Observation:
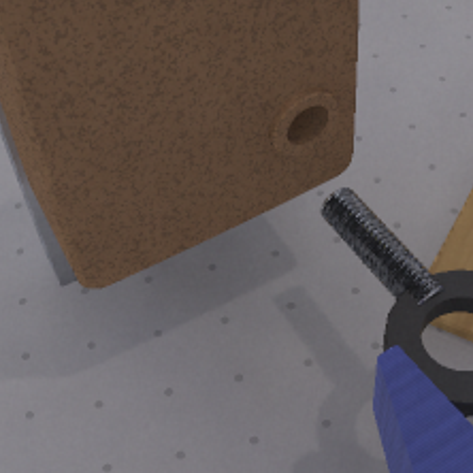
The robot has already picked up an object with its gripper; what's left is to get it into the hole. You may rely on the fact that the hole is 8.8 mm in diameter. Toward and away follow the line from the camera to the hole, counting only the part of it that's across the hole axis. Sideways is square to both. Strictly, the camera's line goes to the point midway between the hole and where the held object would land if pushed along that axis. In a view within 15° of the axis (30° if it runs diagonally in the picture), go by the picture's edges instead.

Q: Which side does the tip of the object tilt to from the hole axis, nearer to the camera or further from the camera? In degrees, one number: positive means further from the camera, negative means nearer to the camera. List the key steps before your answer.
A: If it were straight, the object would be seen about 59° from end-on
It's seen about 57° from end-on
Its back end leans 59 - 57 = 2° nearer to the camera, so its tip points further from the camera
Answer: 2

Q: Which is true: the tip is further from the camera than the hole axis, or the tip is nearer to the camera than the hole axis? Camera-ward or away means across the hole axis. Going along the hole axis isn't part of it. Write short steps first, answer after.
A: Tip at (336, 202), hole at (308, 125)
Gap along the axis ≈ 2.6 mm
Pushed straight in, it lands at (329, 193)
Its miss has a component of 64.9 px further from the camera
Scale that way ≈ 2.96 px/mm
Offset = 64.9 / 2.96 = 21.9 mm
Answer: further

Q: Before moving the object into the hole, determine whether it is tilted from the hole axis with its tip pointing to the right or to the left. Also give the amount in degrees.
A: left, 1°

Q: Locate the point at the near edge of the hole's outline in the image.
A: (298, 114)

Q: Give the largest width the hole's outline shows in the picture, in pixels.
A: 49 px

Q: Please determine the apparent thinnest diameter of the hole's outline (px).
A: 29 px

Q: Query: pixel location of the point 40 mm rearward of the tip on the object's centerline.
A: (467, 344)

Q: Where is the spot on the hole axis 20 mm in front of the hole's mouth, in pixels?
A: (374, 198)

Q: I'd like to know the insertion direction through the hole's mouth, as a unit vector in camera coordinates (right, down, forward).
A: [-0.46, -0.53, 0.71]

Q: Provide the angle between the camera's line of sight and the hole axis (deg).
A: 54°

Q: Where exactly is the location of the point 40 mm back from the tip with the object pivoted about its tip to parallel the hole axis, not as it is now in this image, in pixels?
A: (464, 350)

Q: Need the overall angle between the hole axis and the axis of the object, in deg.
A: 2°

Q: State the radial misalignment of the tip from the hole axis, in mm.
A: 22.6 mm
